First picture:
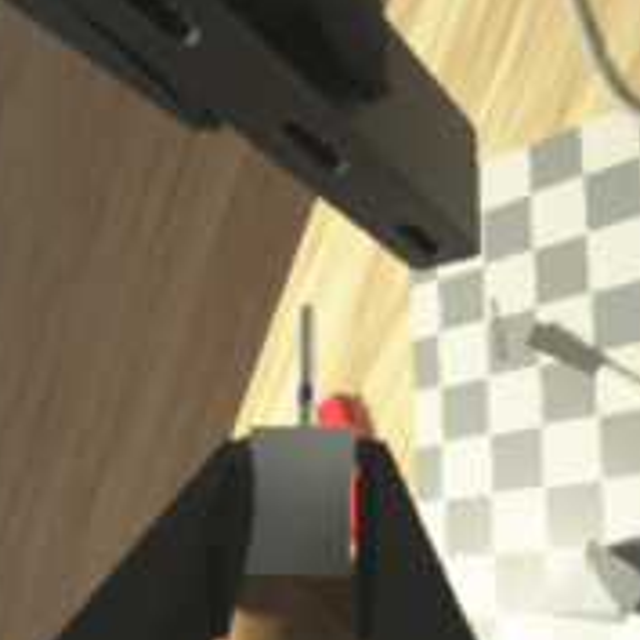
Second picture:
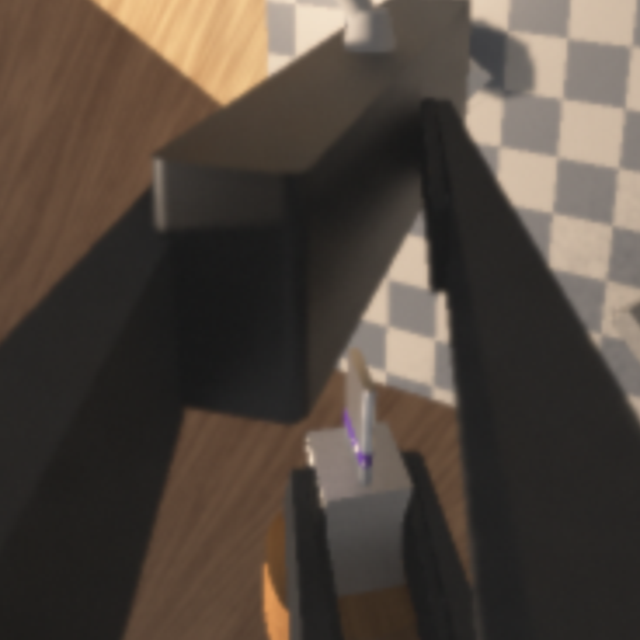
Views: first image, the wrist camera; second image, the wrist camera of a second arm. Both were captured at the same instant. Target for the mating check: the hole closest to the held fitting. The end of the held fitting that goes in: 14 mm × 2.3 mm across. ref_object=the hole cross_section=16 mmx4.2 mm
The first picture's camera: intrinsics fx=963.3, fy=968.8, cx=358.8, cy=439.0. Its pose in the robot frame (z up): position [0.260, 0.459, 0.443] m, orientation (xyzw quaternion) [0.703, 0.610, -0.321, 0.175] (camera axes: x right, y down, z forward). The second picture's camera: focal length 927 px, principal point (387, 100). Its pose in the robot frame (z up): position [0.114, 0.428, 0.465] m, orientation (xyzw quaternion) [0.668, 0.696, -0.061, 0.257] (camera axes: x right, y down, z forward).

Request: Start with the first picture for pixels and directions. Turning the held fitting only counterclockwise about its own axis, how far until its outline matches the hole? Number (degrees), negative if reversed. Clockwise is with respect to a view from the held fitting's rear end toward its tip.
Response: 29
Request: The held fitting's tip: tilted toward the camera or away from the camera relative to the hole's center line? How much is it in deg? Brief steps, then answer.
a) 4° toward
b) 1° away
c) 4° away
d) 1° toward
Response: If it were straight, the held fitting would be seen about 69° from end-on
It's seen about 73° from end-on
Its rear end leans 73 - 69 = 4° away from the camera, so its tip points toward the camera
So: a
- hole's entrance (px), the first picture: (312, 150)
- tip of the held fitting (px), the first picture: (309, 316)
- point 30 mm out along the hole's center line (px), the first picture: (311, 323)
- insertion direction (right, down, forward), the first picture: [-0.01, -0.97, 0.23]
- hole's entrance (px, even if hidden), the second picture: (367, 217)
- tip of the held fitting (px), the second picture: (361, 369)
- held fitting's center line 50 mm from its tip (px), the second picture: (350, 591)
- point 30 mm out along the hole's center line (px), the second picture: (364, 376)
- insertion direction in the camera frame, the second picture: [0.02, -0.96, -0.27]
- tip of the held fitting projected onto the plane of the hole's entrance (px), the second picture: (363, 216)
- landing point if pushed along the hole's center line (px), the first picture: (309, 151)
